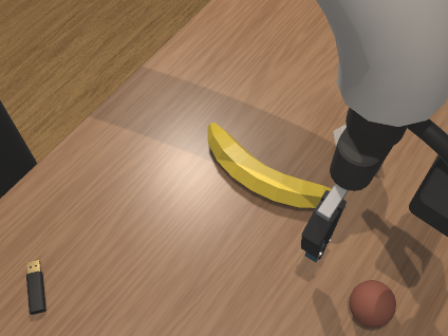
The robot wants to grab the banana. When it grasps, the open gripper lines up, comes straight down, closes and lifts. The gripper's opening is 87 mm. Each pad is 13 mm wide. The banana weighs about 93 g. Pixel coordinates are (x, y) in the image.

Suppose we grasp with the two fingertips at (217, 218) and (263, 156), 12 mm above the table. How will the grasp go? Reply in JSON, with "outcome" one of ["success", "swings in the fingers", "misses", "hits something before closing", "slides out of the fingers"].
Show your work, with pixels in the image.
Way in: clear.
The fingers overlap it by 18 mm from their tips.
Width at the pads: 35 mm
Once gripped, the pads press on it about 5° from head-on.
Weight: about 93 g
Center of mass: (264, 173), 14 mm horizontally from the middle of where it's gripped
The pads can hold that.
Answer: {"outcome": "success"}
